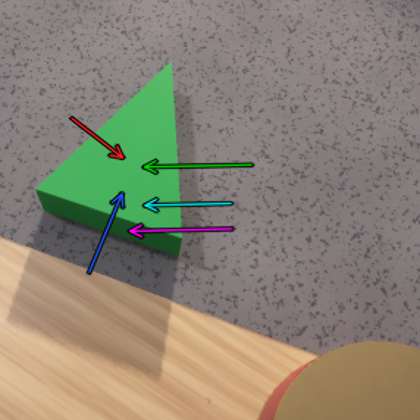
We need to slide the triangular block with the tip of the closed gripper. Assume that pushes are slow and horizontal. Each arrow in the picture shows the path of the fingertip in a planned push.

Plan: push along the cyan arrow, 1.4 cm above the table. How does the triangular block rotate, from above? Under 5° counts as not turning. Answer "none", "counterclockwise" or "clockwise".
clockwise
